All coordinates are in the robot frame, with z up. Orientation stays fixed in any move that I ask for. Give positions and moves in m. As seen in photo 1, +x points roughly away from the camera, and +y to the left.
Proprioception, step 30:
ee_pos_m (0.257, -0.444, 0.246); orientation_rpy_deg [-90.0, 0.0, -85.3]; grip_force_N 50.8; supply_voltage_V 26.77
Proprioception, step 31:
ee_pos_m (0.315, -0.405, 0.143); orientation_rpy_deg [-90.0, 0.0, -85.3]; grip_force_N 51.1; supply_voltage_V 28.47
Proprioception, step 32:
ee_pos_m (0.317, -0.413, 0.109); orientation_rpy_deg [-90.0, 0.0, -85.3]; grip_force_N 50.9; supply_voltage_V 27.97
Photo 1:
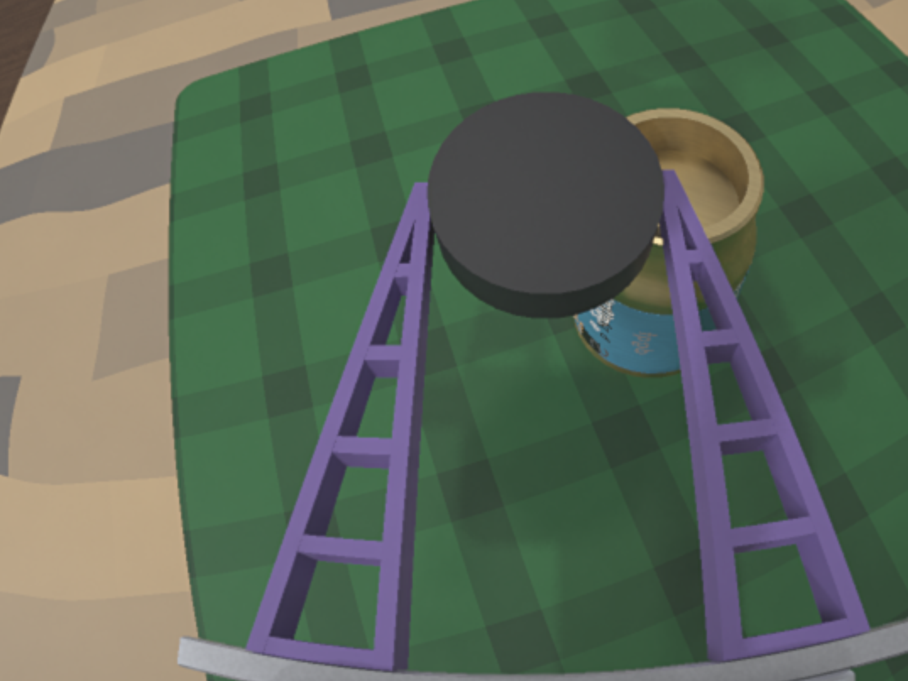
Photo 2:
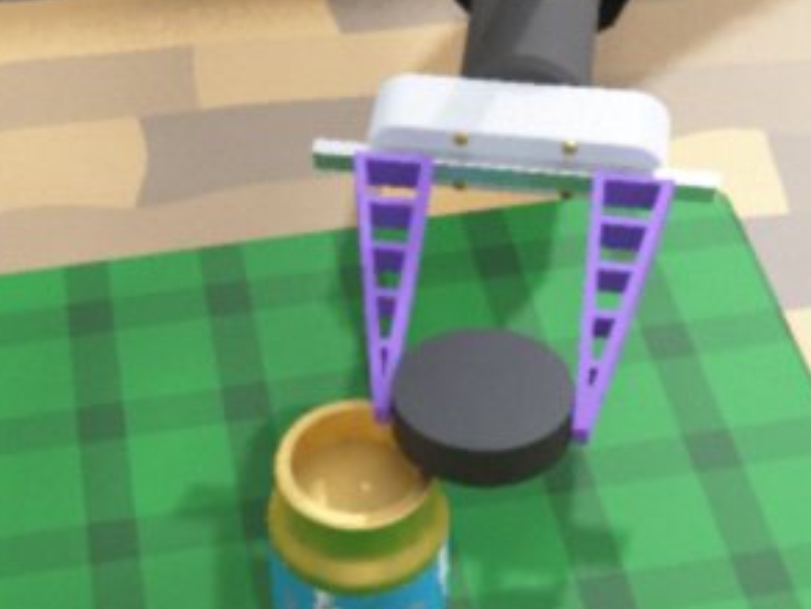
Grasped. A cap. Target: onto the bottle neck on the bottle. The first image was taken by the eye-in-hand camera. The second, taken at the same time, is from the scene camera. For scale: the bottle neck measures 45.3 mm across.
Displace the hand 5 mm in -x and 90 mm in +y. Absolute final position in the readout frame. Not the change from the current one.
(0.312, -0.323, 0.109)

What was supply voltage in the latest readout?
27.97 V

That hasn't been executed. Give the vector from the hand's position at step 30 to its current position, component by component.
(0.060, 0.031, -0.137)

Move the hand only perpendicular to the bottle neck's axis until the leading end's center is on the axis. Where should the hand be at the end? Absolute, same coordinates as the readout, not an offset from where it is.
(0.334, -0.445, 0.109)
